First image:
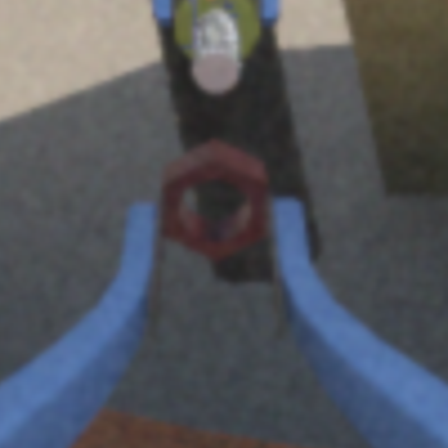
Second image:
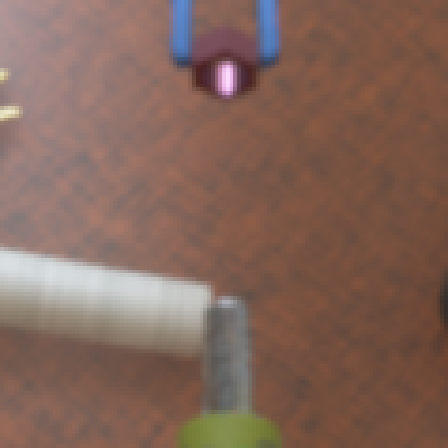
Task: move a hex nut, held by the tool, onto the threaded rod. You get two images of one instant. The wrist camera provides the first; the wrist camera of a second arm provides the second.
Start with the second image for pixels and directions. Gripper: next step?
Shift the hex nut 3.0 mm to the far side. Then slide it straight on.
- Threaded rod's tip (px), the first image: (216, 72)
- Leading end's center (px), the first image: (215, 189)
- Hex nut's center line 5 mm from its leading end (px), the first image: (215, 205)
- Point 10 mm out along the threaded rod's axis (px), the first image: (216, 94)
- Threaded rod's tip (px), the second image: (227, 311)
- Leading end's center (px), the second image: (225, 76)
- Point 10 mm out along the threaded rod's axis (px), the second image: (226, 262)
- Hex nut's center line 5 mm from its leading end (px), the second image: (225, 58)
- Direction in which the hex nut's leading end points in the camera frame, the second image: [0.01, 0.65, -0.76]
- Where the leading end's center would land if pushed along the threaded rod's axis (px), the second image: (227, 301)
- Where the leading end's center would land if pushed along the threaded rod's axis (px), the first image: (215, 56)
